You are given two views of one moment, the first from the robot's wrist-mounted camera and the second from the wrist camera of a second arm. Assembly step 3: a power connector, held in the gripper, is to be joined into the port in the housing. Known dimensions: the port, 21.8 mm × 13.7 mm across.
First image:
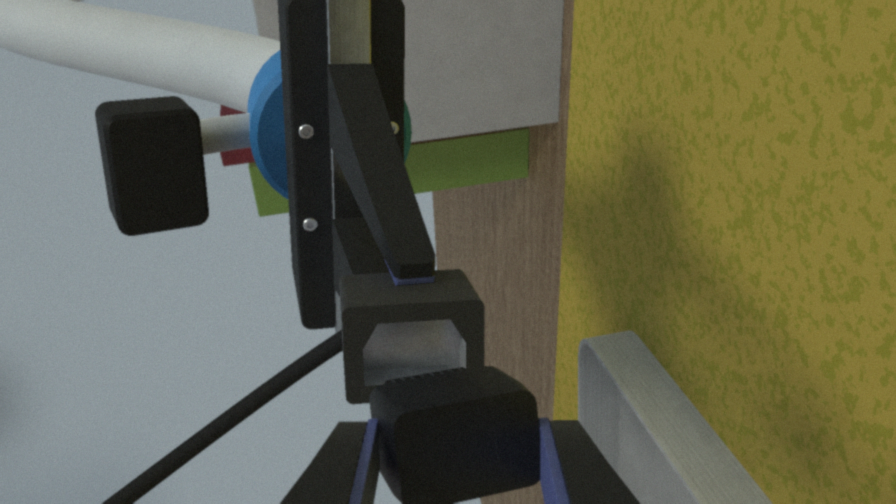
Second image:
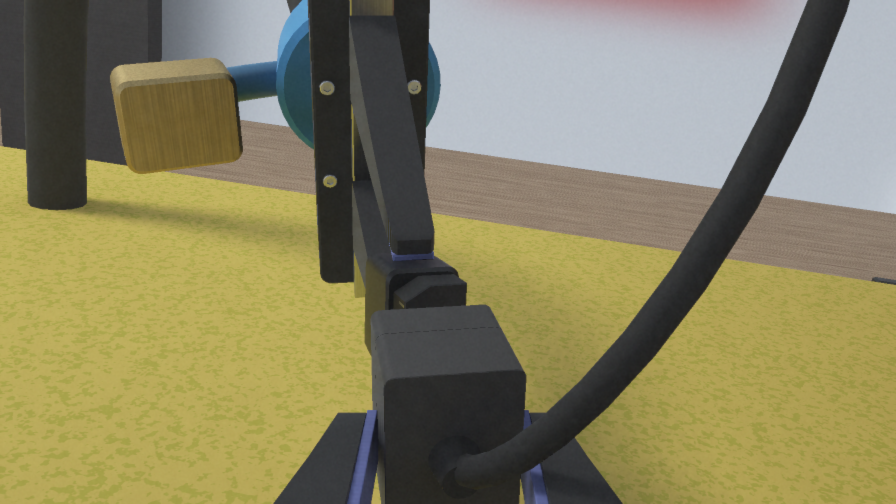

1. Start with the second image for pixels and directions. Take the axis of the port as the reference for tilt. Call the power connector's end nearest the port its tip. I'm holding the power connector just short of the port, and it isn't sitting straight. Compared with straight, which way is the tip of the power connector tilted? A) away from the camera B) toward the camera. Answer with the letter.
B
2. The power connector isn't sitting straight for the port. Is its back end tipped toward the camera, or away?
Away
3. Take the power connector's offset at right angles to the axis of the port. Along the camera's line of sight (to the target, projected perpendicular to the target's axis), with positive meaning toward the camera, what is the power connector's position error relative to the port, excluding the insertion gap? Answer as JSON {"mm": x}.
{"mm": -1.4}
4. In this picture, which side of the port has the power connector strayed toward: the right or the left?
It has strayed toward the right.
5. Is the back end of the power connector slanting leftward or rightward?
It slants leftward.
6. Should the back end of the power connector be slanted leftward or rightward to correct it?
It should be slanted rightward.
